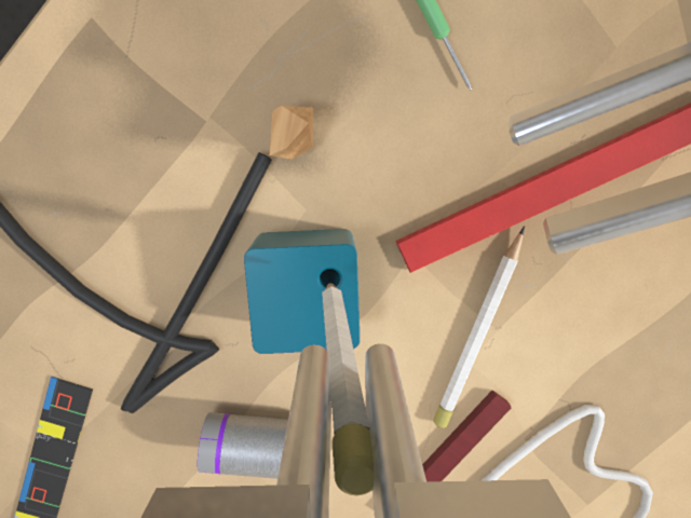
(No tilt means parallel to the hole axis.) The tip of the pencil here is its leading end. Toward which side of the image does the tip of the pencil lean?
Left
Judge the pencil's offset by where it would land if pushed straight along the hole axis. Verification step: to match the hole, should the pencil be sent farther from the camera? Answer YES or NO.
YES
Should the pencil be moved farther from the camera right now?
Yes
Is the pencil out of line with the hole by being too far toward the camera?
Yes
